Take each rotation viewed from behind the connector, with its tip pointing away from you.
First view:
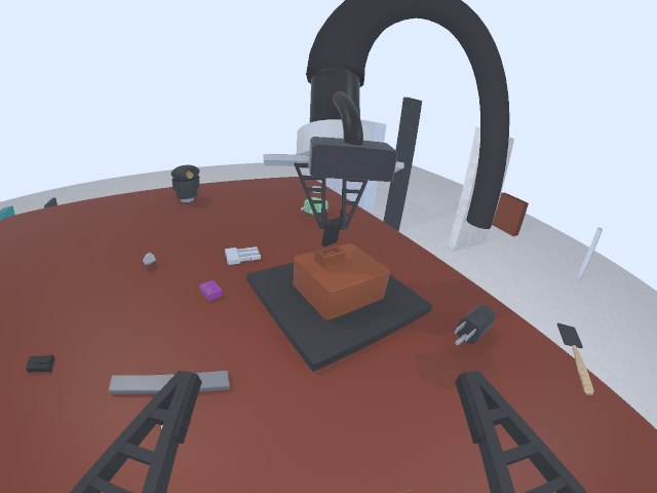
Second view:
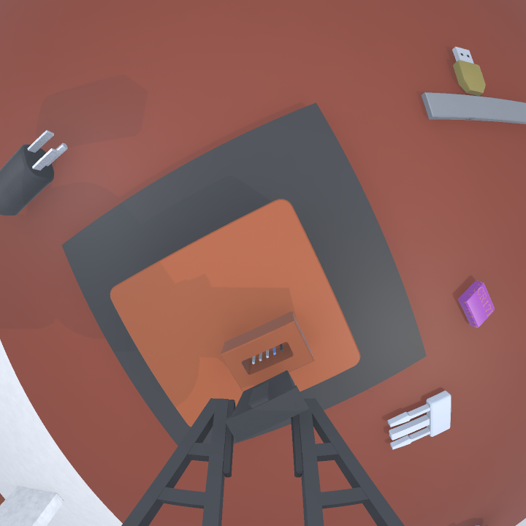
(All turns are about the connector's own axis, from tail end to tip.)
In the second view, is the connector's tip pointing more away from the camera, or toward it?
Away
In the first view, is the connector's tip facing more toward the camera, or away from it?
Away
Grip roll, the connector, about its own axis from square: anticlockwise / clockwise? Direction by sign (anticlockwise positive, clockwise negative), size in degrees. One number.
27
